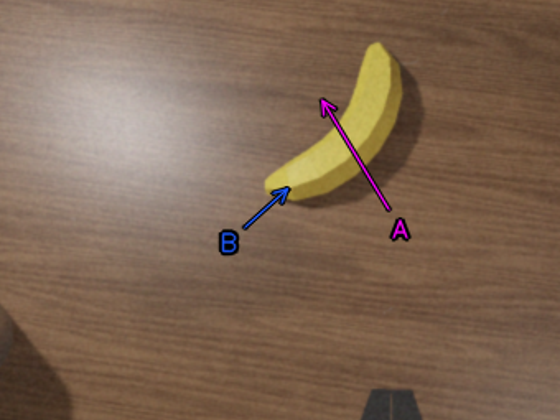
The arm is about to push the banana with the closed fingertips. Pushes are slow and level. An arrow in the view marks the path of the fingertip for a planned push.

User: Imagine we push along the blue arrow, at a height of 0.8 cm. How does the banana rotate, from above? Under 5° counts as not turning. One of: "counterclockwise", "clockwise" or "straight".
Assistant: straight
